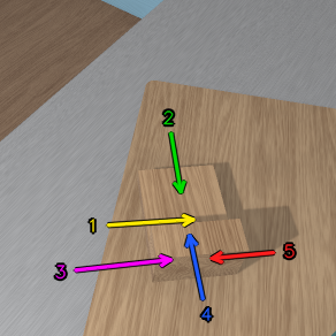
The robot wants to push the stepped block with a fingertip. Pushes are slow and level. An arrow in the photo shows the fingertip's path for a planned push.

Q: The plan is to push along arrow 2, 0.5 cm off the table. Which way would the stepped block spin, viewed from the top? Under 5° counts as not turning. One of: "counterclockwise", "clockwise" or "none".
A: none
